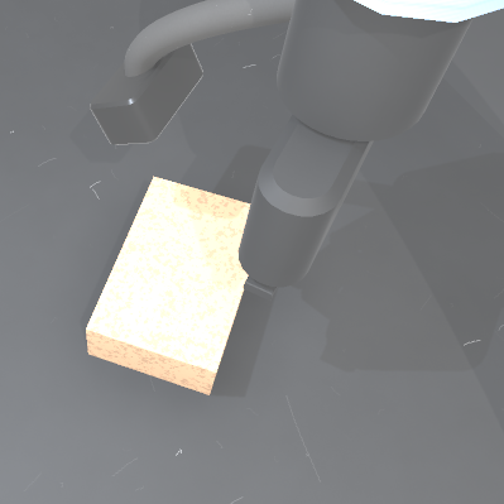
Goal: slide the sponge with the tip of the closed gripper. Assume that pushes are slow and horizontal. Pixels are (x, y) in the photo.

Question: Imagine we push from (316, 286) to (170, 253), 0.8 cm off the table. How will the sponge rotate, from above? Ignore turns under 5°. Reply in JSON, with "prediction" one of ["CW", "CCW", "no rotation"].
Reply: {"prediction": "CCW"}
